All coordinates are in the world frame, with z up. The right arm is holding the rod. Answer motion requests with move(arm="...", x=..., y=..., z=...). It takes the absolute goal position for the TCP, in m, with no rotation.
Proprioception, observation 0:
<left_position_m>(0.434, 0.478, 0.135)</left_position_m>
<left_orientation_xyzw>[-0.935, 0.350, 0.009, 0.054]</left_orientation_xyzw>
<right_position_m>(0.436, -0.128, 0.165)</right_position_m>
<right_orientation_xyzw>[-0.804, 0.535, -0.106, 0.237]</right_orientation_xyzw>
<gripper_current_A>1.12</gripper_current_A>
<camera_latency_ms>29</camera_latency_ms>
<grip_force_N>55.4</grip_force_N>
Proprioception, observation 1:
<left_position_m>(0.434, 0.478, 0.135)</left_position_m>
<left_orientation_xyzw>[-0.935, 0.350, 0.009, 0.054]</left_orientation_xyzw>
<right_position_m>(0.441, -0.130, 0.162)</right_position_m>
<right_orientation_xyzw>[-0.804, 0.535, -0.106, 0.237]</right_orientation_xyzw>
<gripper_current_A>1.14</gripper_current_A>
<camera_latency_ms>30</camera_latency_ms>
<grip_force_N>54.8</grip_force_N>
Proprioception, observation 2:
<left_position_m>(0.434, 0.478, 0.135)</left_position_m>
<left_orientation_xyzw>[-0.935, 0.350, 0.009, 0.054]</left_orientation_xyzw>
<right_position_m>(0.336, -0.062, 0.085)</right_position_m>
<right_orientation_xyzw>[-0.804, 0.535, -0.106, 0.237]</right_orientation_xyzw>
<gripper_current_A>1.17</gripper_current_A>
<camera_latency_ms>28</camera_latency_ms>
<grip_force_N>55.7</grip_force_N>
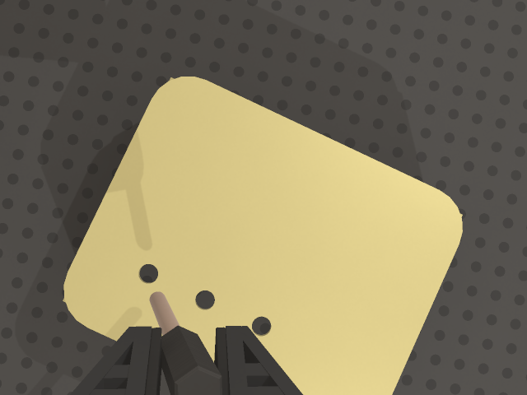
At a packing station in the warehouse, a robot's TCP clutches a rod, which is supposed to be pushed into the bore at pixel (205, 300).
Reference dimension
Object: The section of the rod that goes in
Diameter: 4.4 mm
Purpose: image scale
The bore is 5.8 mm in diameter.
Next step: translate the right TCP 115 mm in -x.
move(arm="right", x=0.221, y=-0.062, z=0.085)
